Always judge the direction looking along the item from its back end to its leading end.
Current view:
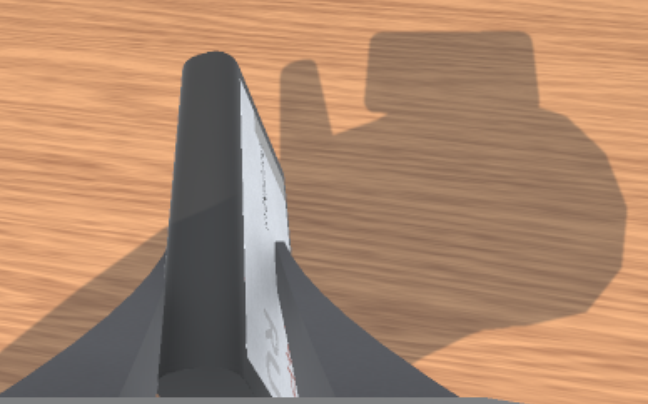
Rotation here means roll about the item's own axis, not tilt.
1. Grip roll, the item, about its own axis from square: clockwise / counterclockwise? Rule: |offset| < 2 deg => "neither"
counterclockwise

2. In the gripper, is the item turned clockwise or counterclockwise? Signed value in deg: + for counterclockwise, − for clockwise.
19
